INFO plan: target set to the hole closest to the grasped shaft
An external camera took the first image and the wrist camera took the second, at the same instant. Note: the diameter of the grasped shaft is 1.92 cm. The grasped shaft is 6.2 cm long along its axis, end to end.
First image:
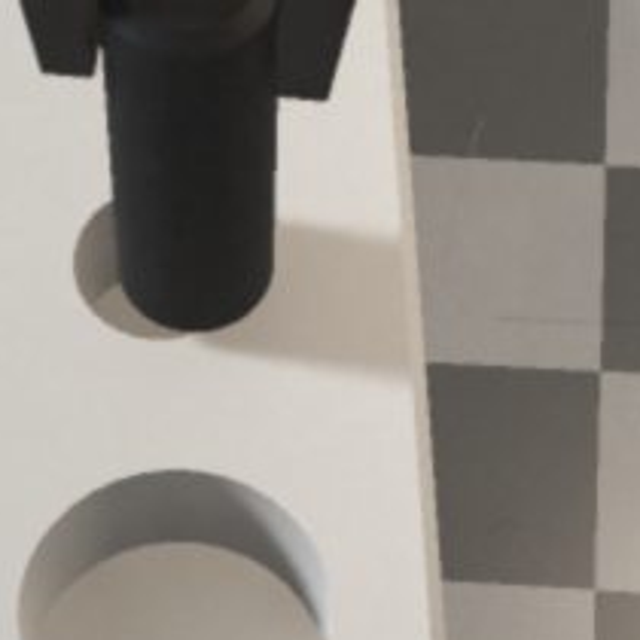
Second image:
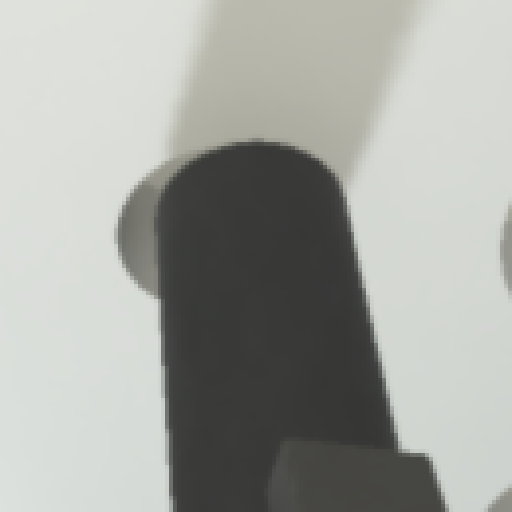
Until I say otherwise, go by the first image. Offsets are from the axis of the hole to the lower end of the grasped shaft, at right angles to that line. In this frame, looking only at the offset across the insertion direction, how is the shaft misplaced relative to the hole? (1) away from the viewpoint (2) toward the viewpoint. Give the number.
2

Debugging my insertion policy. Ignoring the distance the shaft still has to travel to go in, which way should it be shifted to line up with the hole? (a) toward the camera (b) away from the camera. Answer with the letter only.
b

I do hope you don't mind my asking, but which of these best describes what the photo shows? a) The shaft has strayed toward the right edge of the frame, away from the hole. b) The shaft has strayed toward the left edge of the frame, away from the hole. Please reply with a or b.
a

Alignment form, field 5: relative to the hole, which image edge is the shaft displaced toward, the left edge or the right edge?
Right edge
